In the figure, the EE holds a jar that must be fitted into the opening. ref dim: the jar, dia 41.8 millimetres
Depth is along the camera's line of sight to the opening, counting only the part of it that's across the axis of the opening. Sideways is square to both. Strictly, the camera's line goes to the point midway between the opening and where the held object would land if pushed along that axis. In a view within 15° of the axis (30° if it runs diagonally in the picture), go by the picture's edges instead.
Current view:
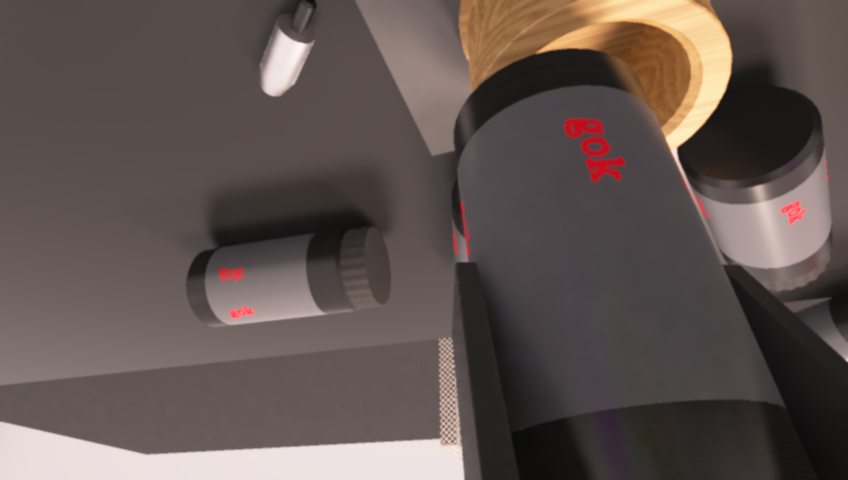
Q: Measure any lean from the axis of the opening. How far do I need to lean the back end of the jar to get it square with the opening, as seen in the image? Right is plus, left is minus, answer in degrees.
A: -3°

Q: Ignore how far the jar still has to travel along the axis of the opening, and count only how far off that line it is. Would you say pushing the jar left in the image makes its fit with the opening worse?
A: Yes

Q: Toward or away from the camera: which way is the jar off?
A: Toward the camera

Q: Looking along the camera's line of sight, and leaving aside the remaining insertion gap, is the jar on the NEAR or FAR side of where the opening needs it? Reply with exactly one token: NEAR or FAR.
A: NEAR

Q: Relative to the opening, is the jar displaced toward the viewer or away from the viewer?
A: Toward the viewer
